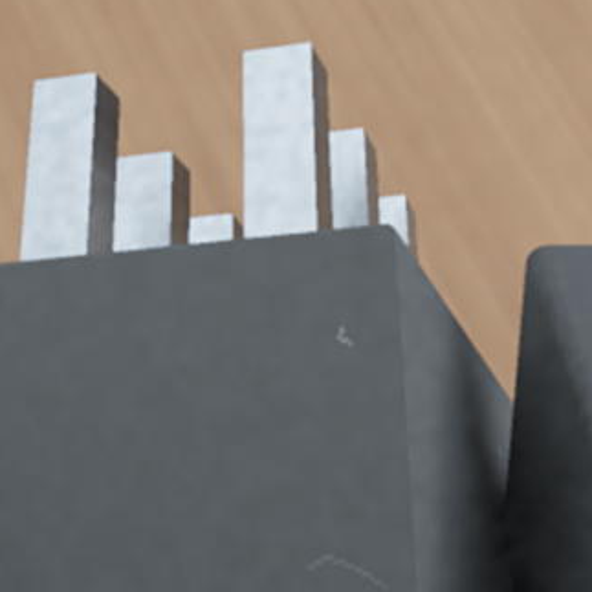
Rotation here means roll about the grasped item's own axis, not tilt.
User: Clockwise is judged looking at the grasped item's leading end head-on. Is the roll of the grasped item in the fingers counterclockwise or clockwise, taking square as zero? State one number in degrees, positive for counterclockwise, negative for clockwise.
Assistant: -18

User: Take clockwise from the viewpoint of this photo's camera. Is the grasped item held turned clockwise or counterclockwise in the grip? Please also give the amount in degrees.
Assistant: counterclockwise, 18 deg

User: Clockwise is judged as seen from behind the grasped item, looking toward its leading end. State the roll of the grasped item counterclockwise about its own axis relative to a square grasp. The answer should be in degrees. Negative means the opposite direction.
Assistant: 18

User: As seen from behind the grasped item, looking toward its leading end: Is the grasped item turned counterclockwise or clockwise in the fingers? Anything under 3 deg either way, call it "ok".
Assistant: counterclockwise
